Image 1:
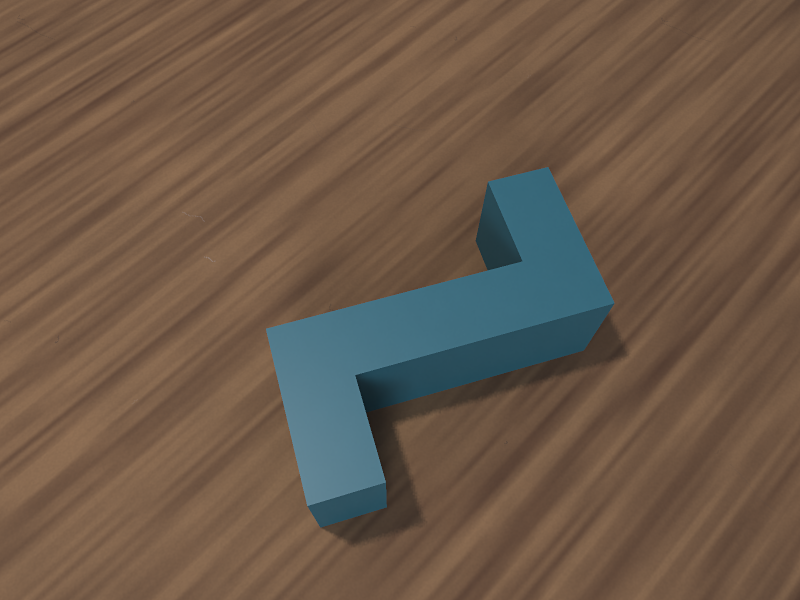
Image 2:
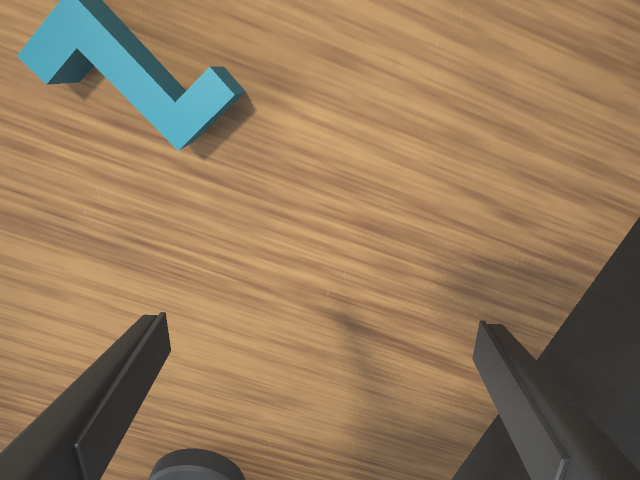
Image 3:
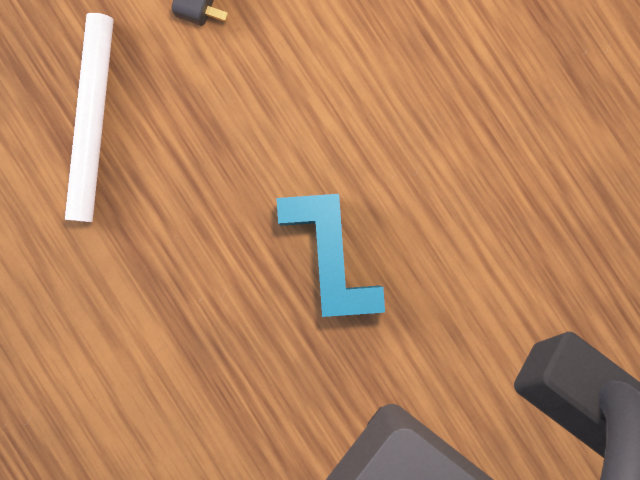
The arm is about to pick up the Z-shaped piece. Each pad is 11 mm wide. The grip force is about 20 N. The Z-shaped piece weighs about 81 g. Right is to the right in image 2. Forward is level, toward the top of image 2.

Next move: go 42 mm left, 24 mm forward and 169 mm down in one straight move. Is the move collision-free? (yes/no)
no
